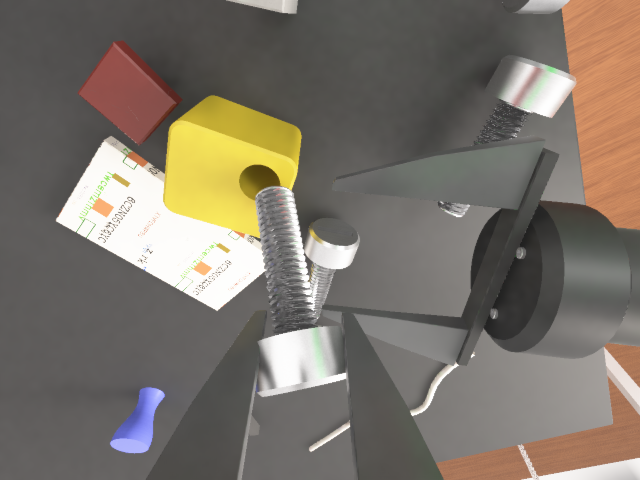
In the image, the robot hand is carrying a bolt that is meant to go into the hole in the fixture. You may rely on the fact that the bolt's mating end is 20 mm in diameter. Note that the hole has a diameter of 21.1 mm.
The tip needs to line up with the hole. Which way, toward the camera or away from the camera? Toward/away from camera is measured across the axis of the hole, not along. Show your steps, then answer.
Tip at (274, 196), hole at (259, 183)
Gap along the axis ≈ 4.9 mm
Pushed straight in, it lands at (275, 191)
Its miss has a component of 3.1 px away from the camera
Scale that way ≈ 1.71 px/mm
Offset = 3.1 / 1.71 = 1.8 mm
Answer: toward
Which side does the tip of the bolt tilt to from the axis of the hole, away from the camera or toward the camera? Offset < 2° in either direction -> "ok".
toward
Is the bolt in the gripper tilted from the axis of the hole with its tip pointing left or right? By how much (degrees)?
left, 20°
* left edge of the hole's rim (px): (239, 177)
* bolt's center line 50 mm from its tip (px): (289, 290)
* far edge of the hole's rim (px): (255, 200)
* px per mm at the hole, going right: 2.0
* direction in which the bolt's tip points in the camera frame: [-0.20, -0.90, 0.39]
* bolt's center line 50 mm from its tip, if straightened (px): (259, 258)
